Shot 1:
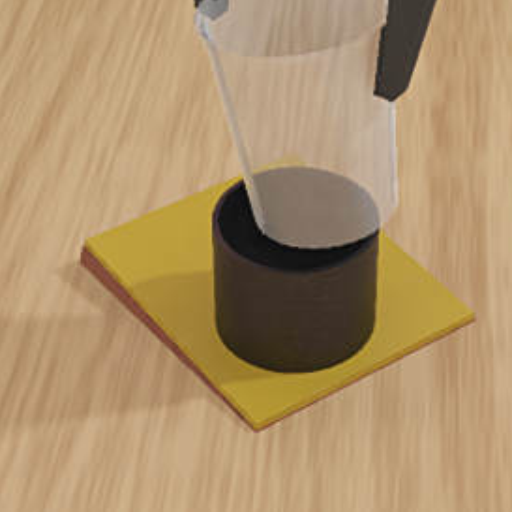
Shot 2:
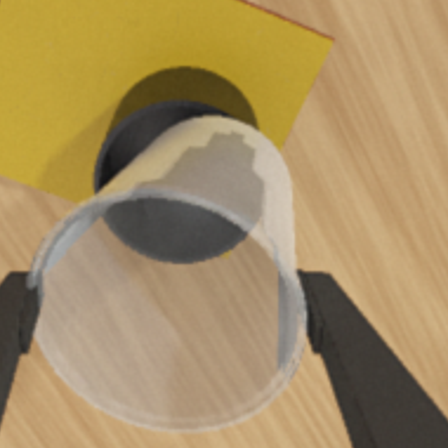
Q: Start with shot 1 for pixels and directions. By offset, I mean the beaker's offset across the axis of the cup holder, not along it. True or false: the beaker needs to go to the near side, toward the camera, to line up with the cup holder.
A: False
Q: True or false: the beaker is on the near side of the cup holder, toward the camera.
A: True
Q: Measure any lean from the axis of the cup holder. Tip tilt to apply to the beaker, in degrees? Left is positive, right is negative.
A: +8°
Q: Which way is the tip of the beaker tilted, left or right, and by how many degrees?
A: Right, 8 degrees
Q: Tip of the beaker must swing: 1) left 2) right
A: 1
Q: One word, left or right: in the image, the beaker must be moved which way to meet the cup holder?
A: left
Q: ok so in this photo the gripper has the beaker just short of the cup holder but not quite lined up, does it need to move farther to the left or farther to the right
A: farther to the left
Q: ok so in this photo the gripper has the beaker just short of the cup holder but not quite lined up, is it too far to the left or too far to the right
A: too far to the right
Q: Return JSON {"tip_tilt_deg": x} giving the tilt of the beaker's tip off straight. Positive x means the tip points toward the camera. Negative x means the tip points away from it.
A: {"tip_tilt_deg": 5}
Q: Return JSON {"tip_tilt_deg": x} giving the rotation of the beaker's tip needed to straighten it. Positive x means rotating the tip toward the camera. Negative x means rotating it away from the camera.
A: {"tip_tilt_deg": -5}
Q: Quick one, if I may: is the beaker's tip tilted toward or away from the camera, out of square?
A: Toward
